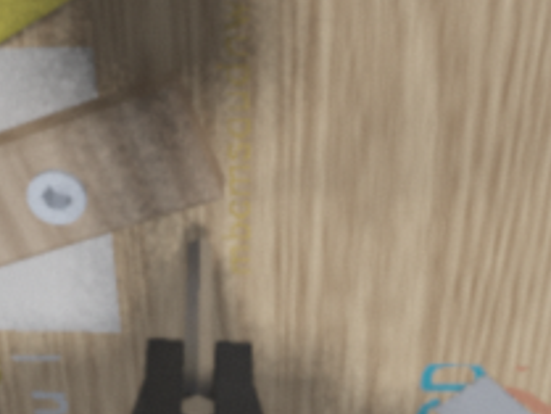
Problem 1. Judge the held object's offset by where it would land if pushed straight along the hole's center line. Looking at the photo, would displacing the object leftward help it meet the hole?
Yes
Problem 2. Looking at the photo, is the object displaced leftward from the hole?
No
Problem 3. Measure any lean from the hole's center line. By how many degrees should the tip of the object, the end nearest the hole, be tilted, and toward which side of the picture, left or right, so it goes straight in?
4° to the right
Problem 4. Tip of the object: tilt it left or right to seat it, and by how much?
Right by 4°
